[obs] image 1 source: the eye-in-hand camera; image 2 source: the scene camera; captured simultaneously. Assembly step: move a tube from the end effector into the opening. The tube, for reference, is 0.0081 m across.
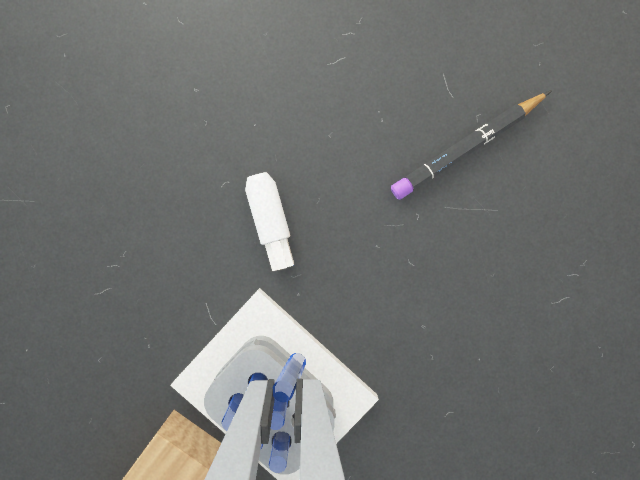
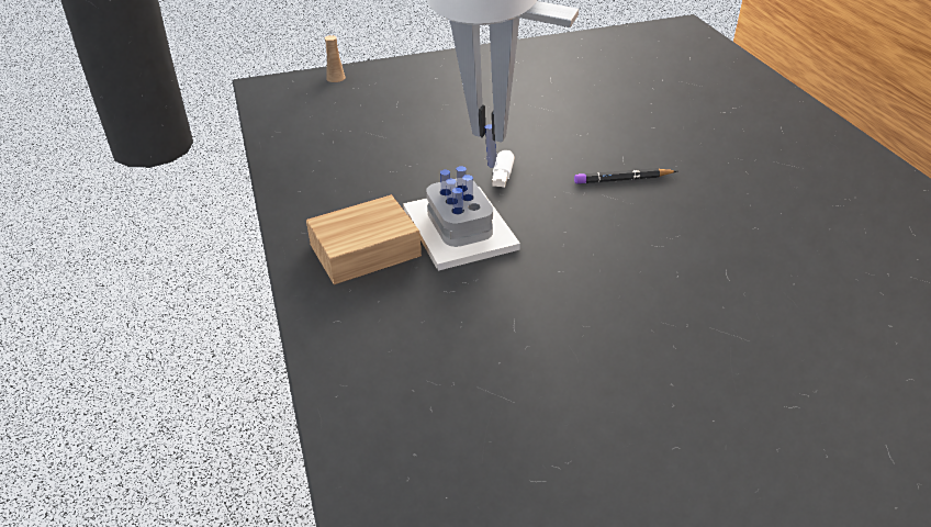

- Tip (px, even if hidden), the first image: [297, 361]
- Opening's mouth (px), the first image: [301, 420]
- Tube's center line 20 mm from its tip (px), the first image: [290, 376]
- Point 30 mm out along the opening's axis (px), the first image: [297, 455]
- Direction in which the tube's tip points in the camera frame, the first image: [0.10, -0.03, 0.99]
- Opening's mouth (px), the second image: [474, 206]
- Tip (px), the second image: [492, 165]
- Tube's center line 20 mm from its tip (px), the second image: [491, 144]
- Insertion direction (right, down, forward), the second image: [0.00, 0.77, 0.64]
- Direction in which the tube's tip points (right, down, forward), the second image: [0.08, 0.81, 0.58]
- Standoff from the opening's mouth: 18 mm
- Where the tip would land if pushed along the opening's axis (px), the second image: [492, 183]
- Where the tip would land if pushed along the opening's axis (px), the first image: [299, 348]
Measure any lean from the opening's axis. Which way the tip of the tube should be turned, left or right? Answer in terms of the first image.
It should be turned to the left.
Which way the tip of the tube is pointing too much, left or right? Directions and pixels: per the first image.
It points too much to the right.
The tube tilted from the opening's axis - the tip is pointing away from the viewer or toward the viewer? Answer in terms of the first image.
Away
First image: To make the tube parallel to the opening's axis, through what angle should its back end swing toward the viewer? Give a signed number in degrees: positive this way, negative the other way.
-2
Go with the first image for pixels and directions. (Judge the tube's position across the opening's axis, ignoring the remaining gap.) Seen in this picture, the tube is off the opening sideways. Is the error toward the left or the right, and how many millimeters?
Toward the left, 5 mm
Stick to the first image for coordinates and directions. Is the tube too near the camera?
Yes
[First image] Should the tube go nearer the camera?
No
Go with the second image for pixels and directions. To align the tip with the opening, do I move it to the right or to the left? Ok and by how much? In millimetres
15 mm left
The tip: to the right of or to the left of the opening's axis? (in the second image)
Right
